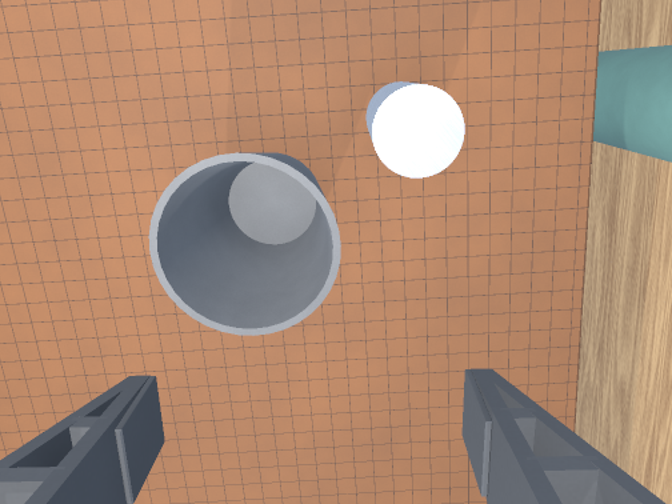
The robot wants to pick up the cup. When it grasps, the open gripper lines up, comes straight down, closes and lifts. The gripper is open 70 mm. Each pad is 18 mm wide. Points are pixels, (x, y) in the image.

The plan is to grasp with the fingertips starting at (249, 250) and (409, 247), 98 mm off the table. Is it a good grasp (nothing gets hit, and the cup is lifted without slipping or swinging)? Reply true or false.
false
